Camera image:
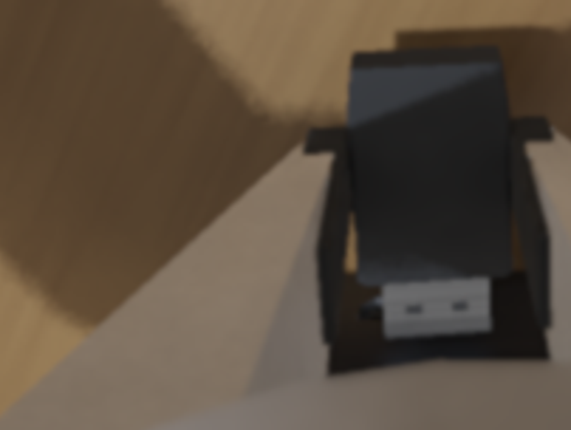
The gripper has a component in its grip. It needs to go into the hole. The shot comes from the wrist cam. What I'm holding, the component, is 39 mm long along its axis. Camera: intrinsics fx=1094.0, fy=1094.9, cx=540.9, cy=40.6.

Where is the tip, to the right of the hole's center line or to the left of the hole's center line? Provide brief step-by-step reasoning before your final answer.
Tip at x=437, y=326, hole at x=410, y=308
Gap along the axis ≈ 1.8 mm
Pushed straight in, it lands at x=437, y=337
Its miss has a component of 27.5 px to the right
Scale that way ≈ 7.21 px/mm
Offset = 27.5 / 7.21 = 3.8 mm
So: right

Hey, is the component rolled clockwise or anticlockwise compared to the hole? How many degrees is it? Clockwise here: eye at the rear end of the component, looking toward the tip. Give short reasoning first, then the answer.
Across its tip, its midline runs from x=385, y=330 to x=488, y=323
Matched to the hole, that would run from x=385, y=330 to x=489, y=323
So it's rolled about 1° anticlockwise
So: 1 degree anticlockwise

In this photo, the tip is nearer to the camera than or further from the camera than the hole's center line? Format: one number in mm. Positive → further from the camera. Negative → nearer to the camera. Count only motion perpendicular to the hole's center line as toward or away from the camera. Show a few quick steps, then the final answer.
Tip at x=437, y=326, hole at x=410, y=308
Gap along the axis ≈ 1.8 mm
Pushed straight in, it lands at x=437, y=337
Its miss has a component of 30.4 px nearer to the camera
Scale that way ≈ 4.43 px/mm
Offset = 30.4 / 4.43 = 6.9 mm
So: -6.9

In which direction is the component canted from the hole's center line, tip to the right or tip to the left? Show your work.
Tip at x=437, y=326
30 mm back along its center line: x=428, y=121
If it were straight, that would be at x=438, y=130
The difference has a component of 9.0 px to the left
At about 7.92 px/mm, that's 9.0 / 7.92 = 1.1 mm
Its rear end leans asin(1.1 / 30) = 2° that way, so its tip points to the right
So: right

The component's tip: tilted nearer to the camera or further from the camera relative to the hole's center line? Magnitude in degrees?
5 degrees nearer

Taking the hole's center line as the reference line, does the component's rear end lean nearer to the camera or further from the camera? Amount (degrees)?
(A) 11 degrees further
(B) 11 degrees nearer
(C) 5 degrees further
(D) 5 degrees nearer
C

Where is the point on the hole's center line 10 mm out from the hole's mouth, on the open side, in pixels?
x=409, y=248

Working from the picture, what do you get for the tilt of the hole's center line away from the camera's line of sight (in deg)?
54
